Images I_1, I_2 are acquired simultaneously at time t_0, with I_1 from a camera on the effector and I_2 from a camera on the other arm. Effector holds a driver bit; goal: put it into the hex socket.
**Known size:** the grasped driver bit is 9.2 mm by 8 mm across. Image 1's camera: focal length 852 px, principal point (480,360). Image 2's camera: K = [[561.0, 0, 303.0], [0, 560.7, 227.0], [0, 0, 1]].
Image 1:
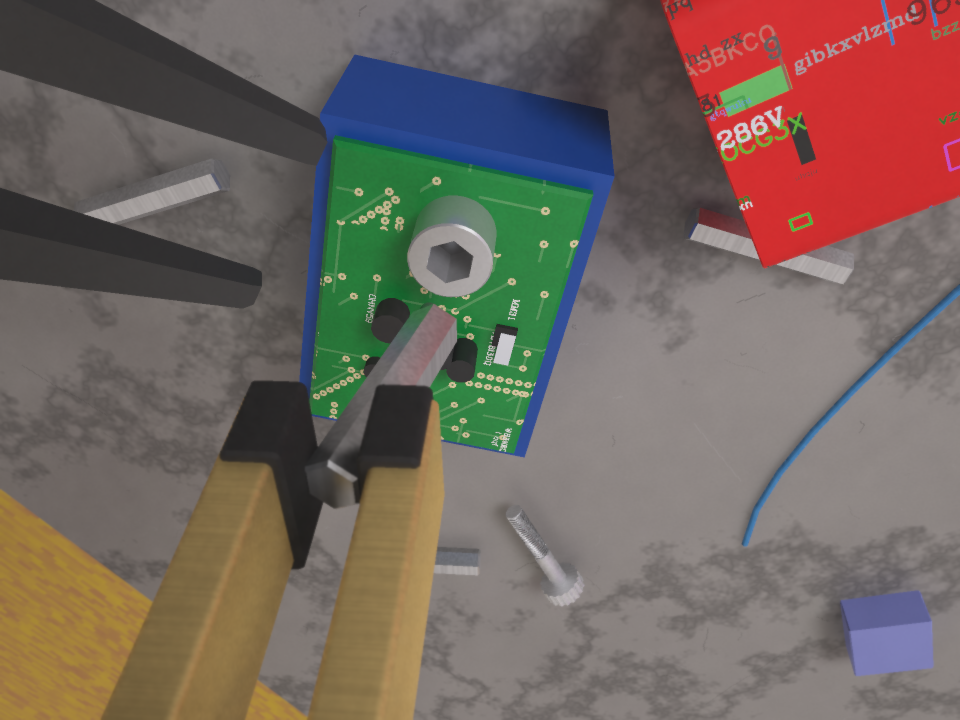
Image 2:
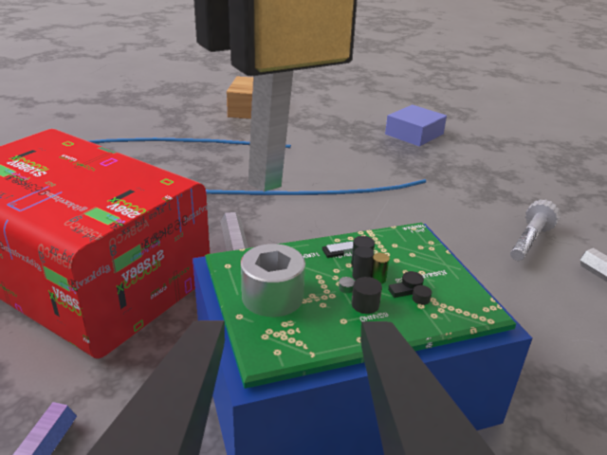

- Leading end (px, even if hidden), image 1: (436,324)
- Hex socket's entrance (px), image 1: (449,262)
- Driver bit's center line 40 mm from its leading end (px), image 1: (339,475)
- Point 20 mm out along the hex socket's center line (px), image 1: (438,320)
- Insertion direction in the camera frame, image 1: [0.08, -0.61, 0.79]
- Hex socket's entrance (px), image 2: (273,261)
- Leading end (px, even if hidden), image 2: (265,181)
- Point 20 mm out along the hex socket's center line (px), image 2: (273,195)
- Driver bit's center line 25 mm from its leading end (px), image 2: (272,90)
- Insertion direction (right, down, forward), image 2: [-0.04, 0.84, 0.53]
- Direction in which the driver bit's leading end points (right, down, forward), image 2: [-0.11, 0.71, 0.70]
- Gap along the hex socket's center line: 24.5 mm
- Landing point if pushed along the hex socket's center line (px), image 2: (265,262)
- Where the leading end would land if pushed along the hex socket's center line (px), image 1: (450,252)
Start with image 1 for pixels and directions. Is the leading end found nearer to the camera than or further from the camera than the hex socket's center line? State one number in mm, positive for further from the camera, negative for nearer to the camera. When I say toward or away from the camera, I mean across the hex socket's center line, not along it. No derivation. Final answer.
-2.2
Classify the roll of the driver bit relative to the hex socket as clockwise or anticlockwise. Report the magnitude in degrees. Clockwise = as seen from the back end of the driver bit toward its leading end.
Anticlockwise, 12 degrees
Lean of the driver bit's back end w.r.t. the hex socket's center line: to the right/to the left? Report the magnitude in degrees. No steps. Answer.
Left, 13 degrees
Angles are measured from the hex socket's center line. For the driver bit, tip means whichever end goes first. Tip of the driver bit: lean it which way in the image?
Left
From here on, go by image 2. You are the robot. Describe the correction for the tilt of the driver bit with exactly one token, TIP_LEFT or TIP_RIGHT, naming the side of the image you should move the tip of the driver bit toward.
TIP_RIGHT
